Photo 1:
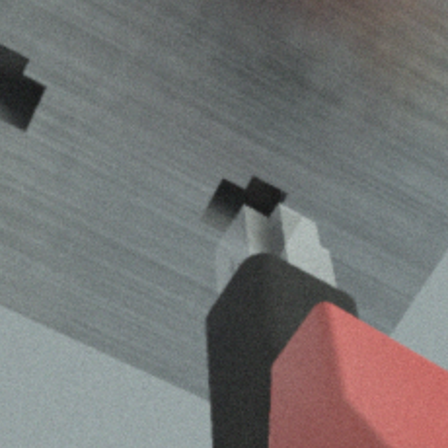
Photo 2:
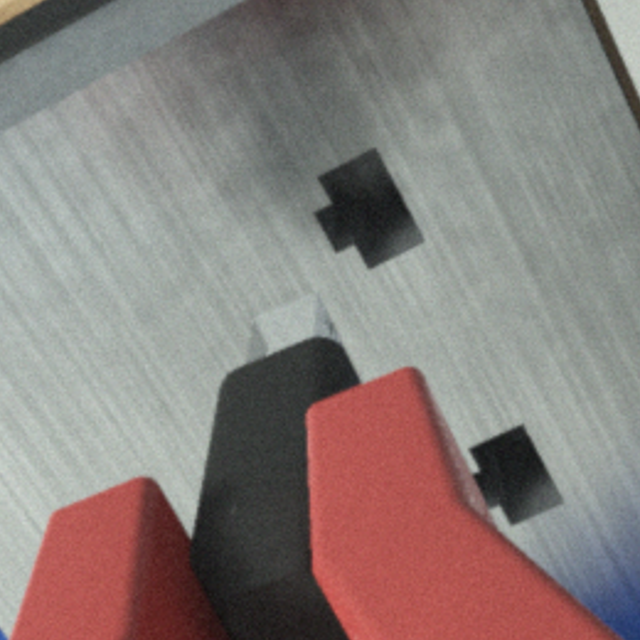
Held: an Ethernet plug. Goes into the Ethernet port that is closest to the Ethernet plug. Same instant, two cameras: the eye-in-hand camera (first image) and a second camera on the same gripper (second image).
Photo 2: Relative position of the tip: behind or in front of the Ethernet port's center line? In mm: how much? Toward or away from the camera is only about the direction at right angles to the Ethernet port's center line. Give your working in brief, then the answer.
Photo 2: tip at [310, 355], Ethernet port at [372, 209]
Photo 1: tip at [271, 249], Ethernet port at [250, 219]
Let g be the gap along the axis, d the offset away from photo 2's camera, and s the offset to the right in photo 2
s ≈ -6.9 mm
In photo 2 it looks 12.9 mm out along the axis: 0.38 g + 0.93 d + 0.04 s = 12.9
In photo 1 it looks 3.3 mm out along the axis: 0.41 g - 0.7 d + 0.59 s = 3.3
Solving: g = 24.8 mm, d = 4.0 mm
=> behind, 4.0 mm

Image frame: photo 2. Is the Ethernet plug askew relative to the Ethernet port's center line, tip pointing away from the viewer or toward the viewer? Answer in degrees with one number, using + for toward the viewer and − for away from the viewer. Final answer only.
-5

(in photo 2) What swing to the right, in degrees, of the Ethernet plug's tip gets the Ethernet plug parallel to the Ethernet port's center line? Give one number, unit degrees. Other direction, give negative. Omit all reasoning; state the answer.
-2
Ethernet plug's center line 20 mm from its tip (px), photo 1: [284, 338]
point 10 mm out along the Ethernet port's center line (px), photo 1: [249, 251]
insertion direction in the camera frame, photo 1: [-0.02, -0.57, 0.82]
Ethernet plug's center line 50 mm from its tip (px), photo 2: [290, 622]
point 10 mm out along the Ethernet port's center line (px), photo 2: [375, 247]
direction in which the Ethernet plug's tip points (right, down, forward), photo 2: [0.04, -0.48, 0.88]
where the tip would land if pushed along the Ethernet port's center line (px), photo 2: [308, 250]
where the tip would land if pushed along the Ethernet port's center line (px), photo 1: [273, 166]
